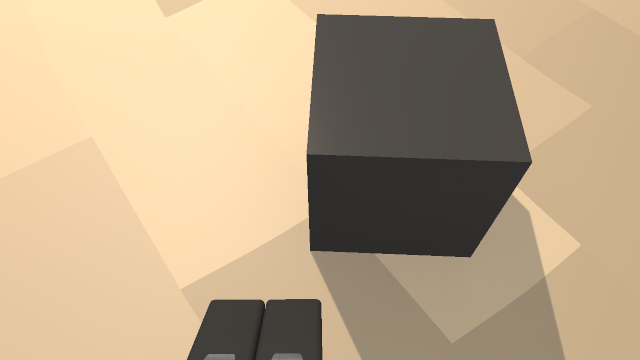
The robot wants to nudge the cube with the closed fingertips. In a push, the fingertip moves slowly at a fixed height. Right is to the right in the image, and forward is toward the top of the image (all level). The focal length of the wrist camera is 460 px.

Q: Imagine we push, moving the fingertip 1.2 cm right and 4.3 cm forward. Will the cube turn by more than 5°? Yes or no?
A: Yes

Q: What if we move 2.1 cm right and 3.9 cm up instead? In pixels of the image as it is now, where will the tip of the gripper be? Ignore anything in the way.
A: [406, 216]

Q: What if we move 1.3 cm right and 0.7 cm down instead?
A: [332, 325]
